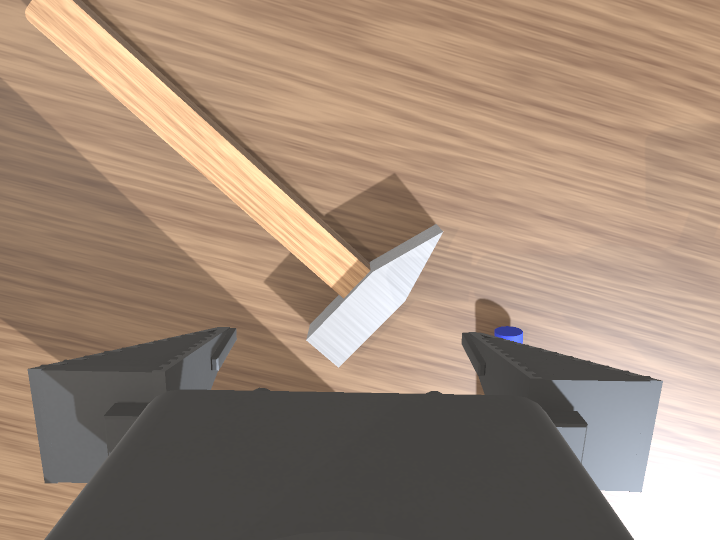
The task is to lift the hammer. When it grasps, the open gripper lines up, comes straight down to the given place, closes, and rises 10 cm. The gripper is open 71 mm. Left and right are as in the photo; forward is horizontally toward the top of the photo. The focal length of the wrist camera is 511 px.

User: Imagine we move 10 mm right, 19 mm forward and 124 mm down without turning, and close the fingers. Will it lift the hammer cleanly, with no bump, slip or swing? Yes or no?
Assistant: No

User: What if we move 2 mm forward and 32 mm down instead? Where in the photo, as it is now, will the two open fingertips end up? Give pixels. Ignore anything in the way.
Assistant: [255, 296] and [444, 300]

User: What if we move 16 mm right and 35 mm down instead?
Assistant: [299, 299] and [485, 303]

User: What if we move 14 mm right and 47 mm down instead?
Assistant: [298, 290] and [473, 293]

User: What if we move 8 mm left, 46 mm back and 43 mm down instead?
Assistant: [247, 396] and [415, 399]

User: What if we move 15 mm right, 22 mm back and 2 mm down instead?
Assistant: [287, 394] and [501, 398]

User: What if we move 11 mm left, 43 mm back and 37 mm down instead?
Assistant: [237, 399] and [412, 402]

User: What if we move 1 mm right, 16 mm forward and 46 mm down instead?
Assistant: [262, 251] and [441, 255]

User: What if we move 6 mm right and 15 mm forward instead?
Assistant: [252, 286] and [482, 291]
